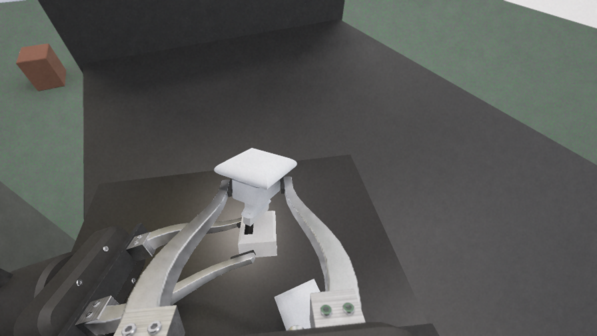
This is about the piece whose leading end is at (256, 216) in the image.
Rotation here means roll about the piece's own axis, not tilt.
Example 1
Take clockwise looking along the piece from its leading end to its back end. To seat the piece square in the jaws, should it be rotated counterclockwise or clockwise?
clockwise
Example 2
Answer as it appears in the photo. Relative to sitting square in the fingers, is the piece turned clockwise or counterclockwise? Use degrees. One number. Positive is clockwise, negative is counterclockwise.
31
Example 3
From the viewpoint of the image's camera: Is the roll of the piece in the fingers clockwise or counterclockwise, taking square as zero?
clockwise
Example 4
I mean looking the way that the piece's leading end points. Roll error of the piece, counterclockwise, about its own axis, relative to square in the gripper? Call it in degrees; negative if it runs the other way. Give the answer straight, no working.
-31
